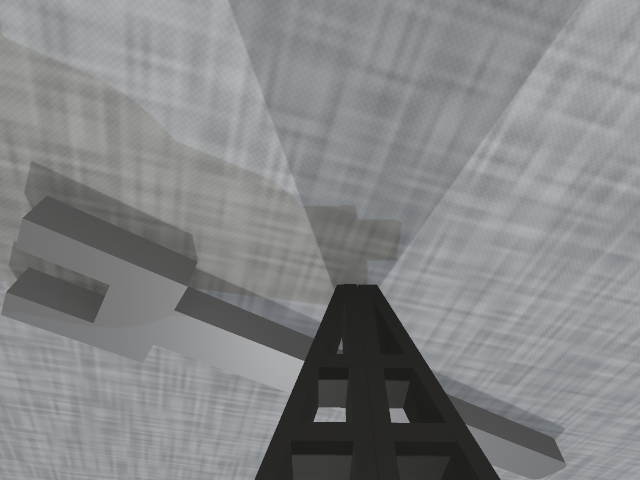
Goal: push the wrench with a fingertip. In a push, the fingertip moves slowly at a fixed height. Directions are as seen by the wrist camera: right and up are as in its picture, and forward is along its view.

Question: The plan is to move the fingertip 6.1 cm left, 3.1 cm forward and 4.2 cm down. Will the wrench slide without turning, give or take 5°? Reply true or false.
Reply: false

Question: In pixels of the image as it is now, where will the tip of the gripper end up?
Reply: (172, 408)
